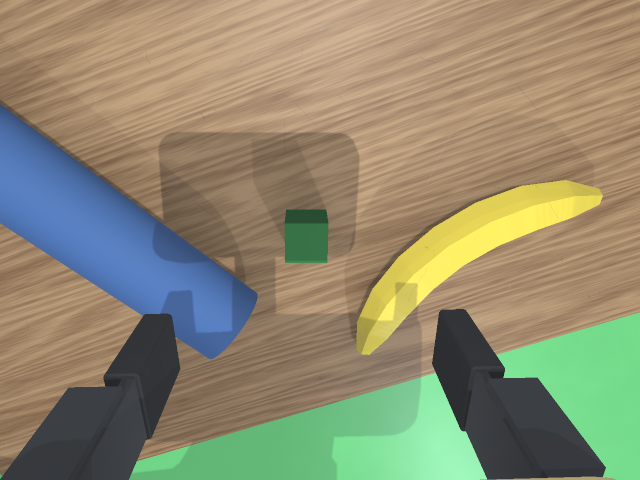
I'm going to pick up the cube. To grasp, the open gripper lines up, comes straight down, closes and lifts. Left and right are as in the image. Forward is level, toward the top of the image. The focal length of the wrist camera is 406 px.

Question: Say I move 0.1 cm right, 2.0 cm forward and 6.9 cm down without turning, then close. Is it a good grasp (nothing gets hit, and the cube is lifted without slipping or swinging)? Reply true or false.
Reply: true
